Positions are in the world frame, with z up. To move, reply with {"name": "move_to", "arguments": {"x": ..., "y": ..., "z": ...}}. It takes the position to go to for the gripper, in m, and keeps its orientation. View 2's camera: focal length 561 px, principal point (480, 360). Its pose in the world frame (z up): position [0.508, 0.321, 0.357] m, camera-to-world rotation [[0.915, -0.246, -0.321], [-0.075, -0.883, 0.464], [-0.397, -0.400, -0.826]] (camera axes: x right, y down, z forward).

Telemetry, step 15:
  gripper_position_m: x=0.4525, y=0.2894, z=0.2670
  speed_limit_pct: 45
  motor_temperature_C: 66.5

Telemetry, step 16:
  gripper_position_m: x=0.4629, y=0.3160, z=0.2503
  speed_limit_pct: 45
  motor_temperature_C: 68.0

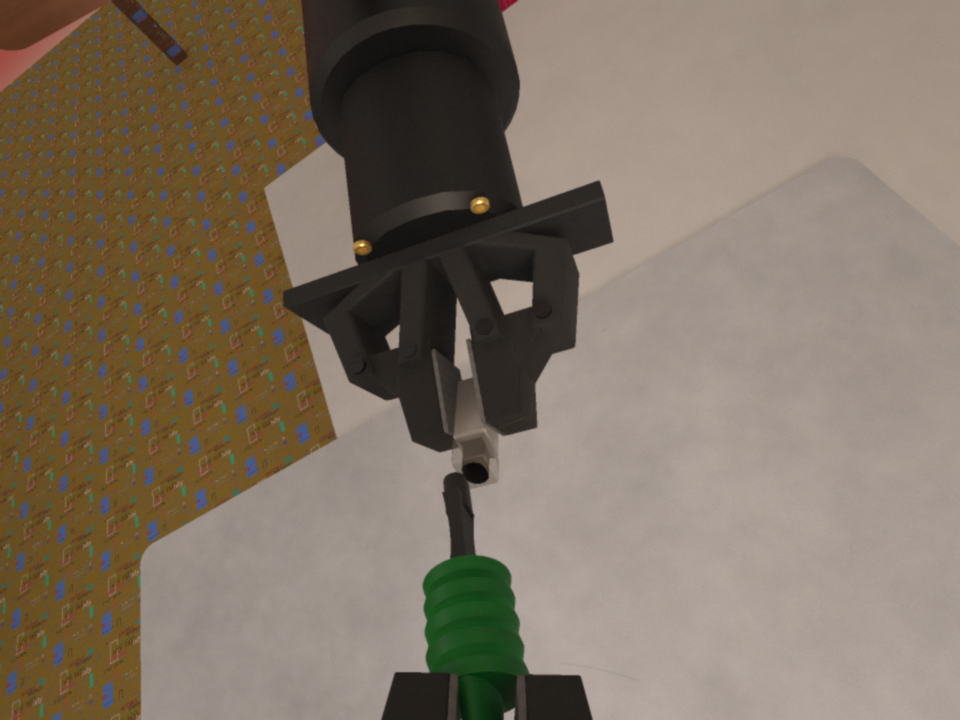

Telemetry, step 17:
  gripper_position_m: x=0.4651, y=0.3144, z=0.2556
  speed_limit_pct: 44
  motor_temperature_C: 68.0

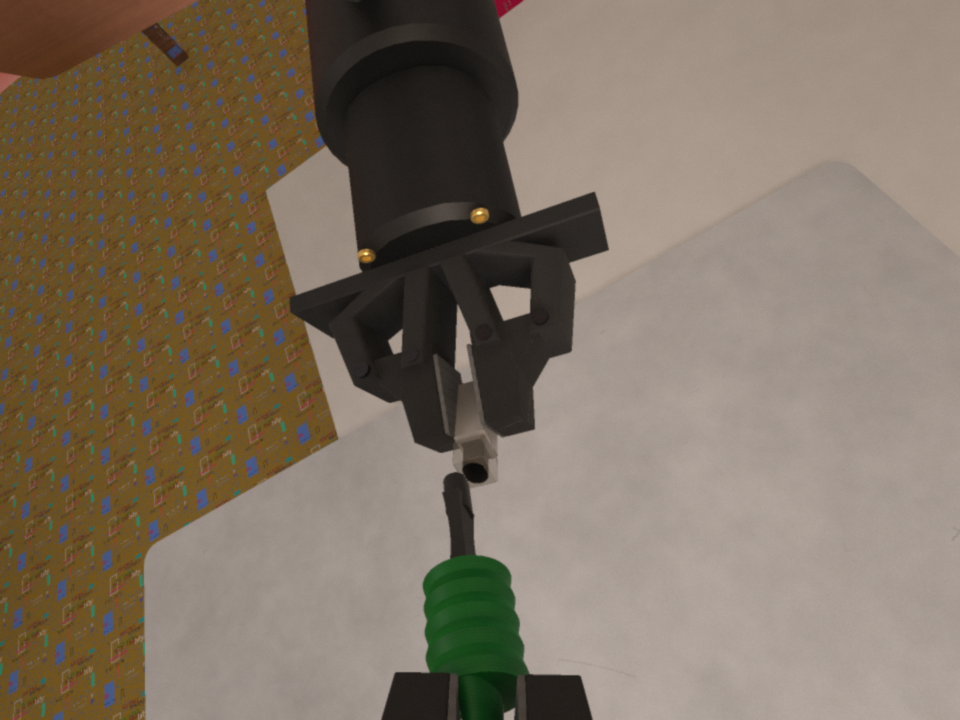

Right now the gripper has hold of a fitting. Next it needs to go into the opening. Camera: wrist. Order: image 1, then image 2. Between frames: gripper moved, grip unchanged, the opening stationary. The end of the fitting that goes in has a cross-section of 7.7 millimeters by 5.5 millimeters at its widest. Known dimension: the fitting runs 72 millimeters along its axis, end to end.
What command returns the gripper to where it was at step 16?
{"name": "move_to", "arguments": {"x": 0.4629, "y": 0.3160, "z": 0.2503}}
